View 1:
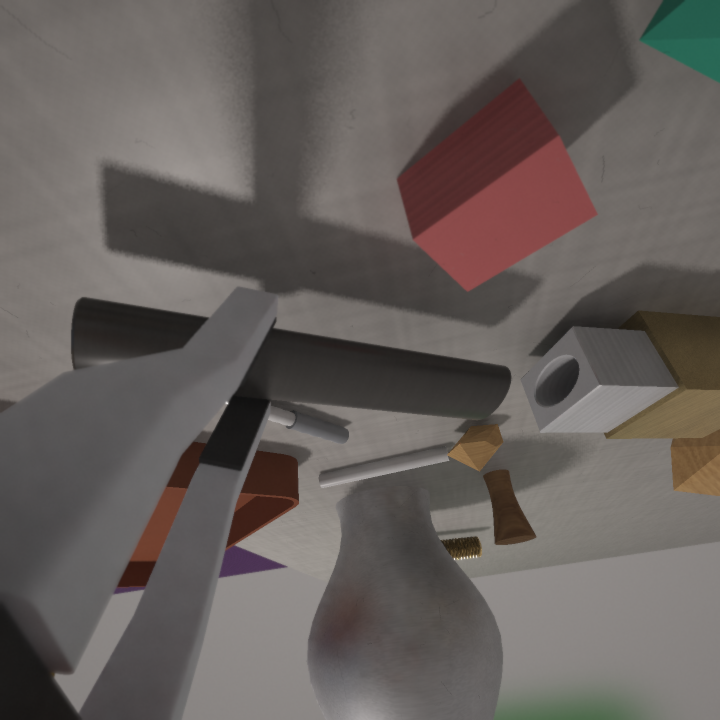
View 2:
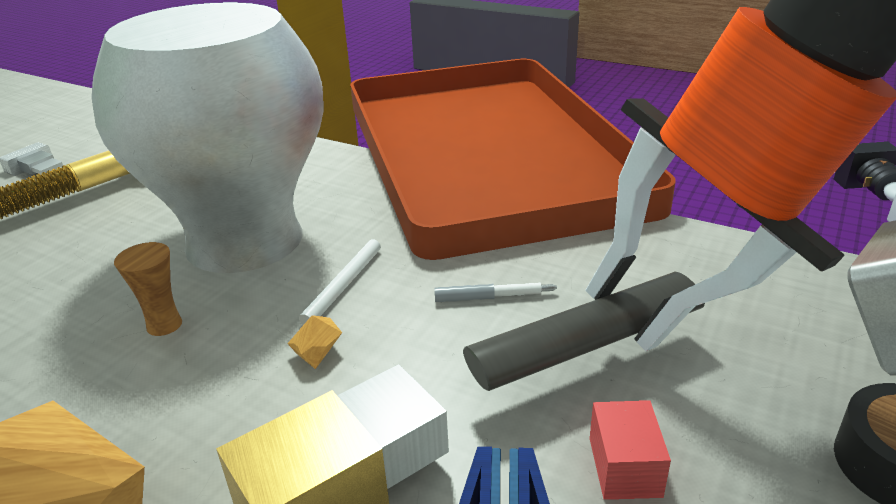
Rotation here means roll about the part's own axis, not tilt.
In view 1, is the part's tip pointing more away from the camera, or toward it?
away
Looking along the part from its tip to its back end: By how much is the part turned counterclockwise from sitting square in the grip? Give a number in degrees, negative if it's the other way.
11
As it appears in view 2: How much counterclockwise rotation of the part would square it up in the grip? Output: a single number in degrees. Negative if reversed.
-11
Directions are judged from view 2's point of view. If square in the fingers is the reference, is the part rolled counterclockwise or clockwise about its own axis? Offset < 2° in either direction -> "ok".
counterclockwise
